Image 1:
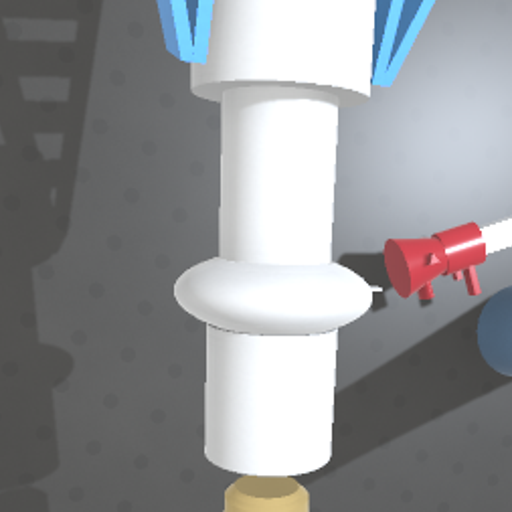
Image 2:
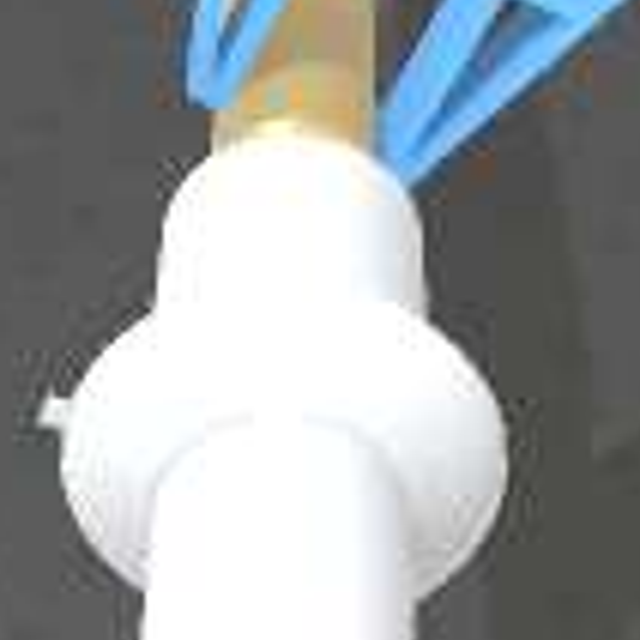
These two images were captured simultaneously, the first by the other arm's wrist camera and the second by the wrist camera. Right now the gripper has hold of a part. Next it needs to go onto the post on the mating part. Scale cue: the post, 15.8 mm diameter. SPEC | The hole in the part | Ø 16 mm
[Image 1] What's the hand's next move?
It's lined up and straight, so slide it straight on.
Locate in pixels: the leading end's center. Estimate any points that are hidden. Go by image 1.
(267, 453)
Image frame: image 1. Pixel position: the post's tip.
(266, 484)
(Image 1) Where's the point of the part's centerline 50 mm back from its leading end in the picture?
(277, 173)
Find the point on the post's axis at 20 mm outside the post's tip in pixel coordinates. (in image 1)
(270, 380)
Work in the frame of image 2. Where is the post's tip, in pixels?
(293, 202)
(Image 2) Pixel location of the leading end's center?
(293, 241)
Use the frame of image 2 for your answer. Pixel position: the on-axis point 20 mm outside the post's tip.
(291, 336)
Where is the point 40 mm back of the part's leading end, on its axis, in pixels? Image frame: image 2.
(281, 559)
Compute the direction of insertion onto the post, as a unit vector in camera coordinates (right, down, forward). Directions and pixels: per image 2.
[-0.02, -0.59, 0.81]
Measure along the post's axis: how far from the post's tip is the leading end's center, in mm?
6.2 mm
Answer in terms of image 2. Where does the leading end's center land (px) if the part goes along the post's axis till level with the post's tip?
(293, 202)
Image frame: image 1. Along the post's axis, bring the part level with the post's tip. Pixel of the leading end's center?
(266, 484)
